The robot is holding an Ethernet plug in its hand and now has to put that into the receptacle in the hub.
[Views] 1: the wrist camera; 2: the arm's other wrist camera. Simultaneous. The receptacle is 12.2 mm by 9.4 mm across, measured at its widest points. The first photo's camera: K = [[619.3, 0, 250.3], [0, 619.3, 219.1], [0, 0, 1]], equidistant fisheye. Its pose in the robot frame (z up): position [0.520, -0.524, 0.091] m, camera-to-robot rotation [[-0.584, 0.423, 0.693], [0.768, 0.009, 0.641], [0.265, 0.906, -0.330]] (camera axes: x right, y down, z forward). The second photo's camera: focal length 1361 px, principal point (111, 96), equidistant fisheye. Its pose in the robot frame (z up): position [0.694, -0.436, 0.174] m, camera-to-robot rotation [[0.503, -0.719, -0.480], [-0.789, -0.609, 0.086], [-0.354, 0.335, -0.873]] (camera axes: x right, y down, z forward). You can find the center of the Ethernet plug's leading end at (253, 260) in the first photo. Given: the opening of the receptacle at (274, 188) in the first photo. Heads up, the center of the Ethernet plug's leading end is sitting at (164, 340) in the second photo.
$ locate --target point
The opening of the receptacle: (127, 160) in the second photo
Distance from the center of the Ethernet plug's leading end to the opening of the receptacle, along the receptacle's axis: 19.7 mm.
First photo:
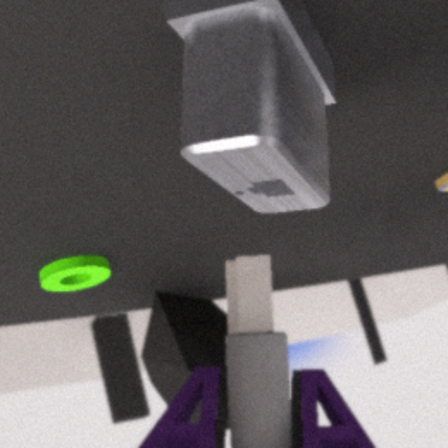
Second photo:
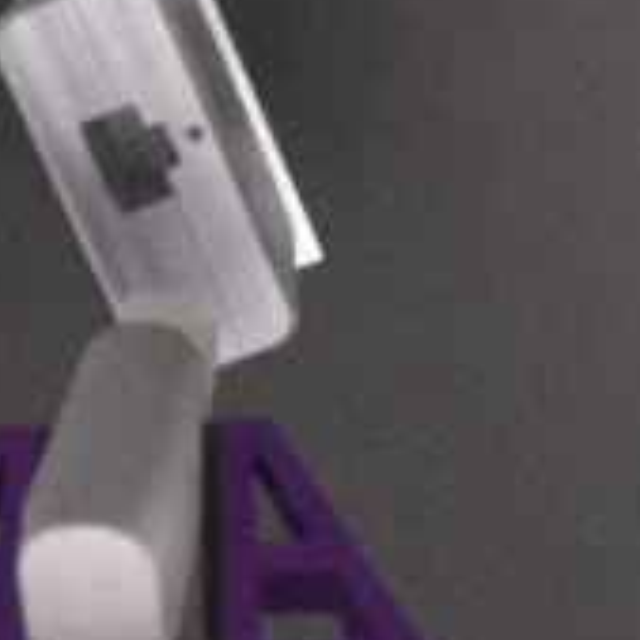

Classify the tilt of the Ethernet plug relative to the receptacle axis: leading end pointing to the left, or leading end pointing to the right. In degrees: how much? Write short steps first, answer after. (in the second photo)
Leading end at (164, 340)
30 mm back along its center line: (126, 484)
If it were straight, that would be at (138, 484)
The difference has a component of 11.1 px to the left
At about 11.68 px/mm, that's 11.1 / 11.68 = 1.0 mm
Its tail end leans asin(1.0 / 30) = 2° that way, so its leading end points to the right
Answer: 2° right
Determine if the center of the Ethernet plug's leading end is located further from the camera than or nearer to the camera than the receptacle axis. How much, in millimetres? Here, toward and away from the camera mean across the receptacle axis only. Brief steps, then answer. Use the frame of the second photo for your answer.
The second photo: leading end at (164, 340), receptacle at (127, 160)
The first photo: leading end at (253, 260), receptacle at (274, 188)
Let g be the gap along the axis, d the offset away from the second photo's camera, and s the offset to the right in the second photo
s ≈ 9.0 mm
In the second photo it looks 16.7 mm out along the axis: 0.31 g + 0.95 d - 0.09 s = 16.7
In the first photo it looks 14.5 mm out along the axis: 0.95 g - 0.28 d - 0.1 s = 14.5
Solving: g = 19.7 mm, d = 12.0 mm
Answer: 12.0 mm further
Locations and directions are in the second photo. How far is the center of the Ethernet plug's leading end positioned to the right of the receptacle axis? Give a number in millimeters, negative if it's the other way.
+9.0
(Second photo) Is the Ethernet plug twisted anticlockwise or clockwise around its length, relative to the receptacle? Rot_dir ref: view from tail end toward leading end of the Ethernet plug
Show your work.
Across its leading end, its midline runs from (123, 341) to (206, 340)
Matched to the receptacle, that would run from (126, 353) to (203, 327)
So it's rolled about 19° clockwise
Answer: Clockwise
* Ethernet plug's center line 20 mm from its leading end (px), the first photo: (257, 360)
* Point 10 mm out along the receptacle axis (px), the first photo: (274, 230)
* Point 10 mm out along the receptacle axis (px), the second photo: (117, 186)
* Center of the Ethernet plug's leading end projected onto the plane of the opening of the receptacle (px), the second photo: (177, 272)
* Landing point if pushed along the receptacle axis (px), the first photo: (252, 168)
